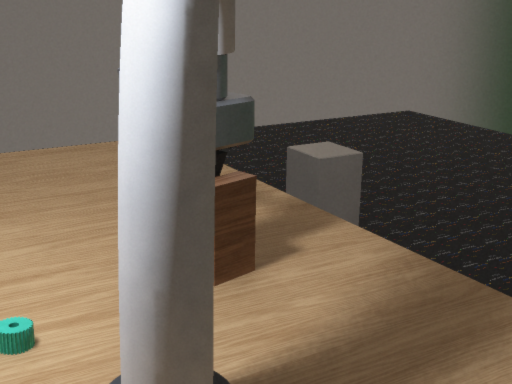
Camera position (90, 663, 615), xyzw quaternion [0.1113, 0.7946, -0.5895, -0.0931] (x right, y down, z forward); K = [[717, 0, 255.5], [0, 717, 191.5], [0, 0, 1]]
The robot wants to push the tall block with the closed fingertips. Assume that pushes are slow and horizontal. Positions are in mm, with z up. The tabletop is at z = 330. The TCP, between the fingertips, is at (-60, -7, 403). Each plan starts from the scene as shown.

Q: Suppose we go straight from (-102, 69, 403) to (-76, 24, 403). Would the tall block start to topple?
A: Yes.

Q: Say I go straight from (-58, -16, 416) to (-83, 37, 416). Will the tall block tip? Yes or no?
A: Yes
